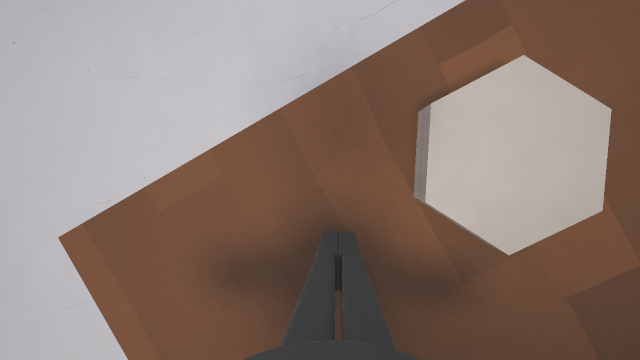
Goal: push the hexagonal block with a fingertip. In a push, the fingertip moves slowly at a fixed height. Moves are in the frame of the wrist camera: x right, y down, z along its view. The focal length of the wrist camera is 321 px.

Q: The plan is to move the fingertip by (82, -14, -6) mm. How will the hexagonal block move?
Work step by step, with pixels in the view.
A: The push goes from (338, 249) to (513, 222).
In the view, it goes mostly right.
The center of mass is at (502, 157).
The push's line passes below the center of mass.
Pushing right, below the center of mass, turns it counterclockwise.
Answer: It slides, and turns counterclockwise by about 30° (seen from above).
